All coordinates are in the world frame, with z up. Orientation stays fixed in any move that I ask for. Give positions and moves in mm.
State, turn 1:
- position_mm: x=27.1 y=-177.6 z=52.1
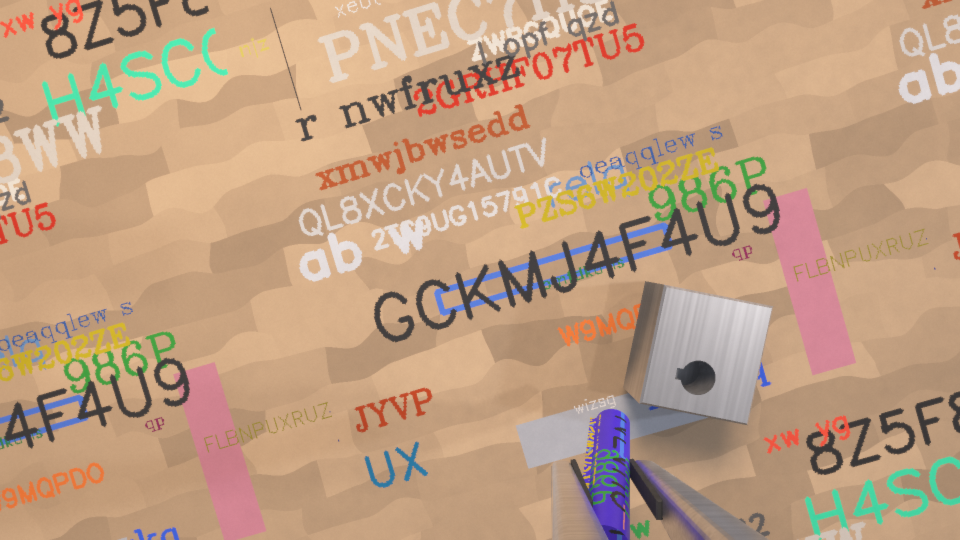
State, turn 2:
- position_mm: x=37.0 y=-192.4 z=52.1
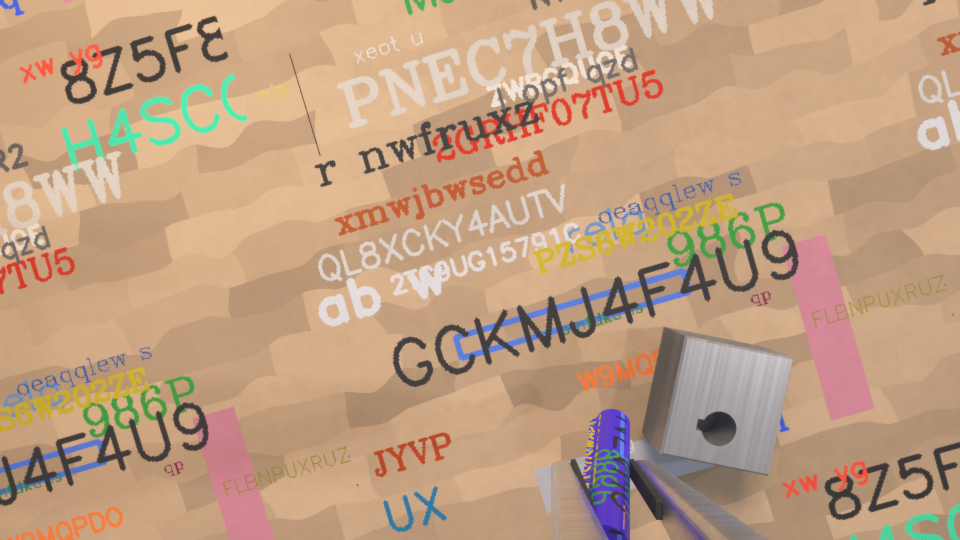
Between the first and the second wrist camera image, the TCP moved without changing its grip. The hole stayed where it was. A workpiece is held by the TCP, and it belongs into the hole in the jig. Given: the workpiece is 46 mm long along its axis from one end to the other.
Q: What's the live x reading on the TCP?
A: 37.0 mm
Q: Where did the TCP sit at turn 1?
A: x=27.1 y=-177.6 z=52.1
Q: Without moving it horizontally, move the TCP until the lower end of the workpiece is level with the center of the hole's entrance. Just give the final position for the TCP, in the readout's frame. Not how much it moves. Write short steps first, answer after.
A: Now at x=37.0 y=-192.4 z=52.1
Move by x=0.0 y=0.0 z=-13.0
x: 37.0 + 0.0 = 37.0
y: -192.4 + 0.0 = -192.4
z: 52.1 - 13.0 = 39.1
Answer: x=37.0 y=-192.4 z=39.1
